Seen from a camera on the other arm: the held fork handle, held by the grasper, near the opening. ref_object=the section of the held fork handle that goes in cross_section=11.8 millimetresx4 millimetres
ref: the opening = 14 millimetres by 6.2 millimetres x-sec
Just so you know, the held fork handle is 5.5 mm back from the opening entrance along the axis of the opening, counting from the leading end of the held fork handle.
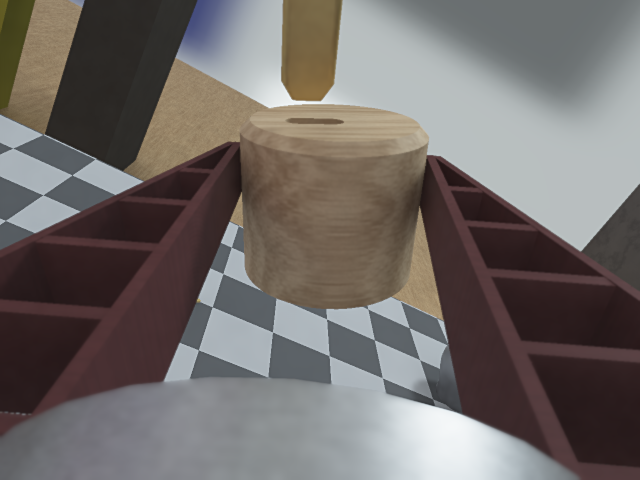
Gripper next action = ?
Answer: Tilt the held fork handle's rear end 2° left and 15° to the far side, pivoting on its leading end. Shift the held fork handle 2 mm right and 3 mm to the far side. Then guide it straight in.
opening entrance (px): x=314, y=121
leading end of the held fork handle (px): x=306, y=98
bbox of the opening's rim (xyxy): [285, 117, 344, 124]
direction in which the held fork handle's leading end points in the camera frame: [-0.08, 0.75, 0.66]
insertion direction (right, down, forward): [-0.04, 0.89, 0.45]
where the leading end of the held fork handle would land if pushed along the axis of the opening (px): x=306, y=123
